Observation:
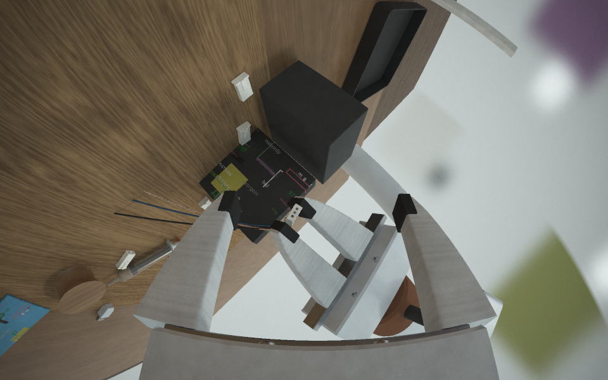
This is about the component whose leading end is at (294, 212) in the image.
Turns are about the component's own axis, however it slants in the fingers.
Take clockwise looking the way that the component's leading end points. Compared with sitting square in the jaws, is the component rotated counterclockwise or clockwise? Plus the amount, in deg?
5° clockwise
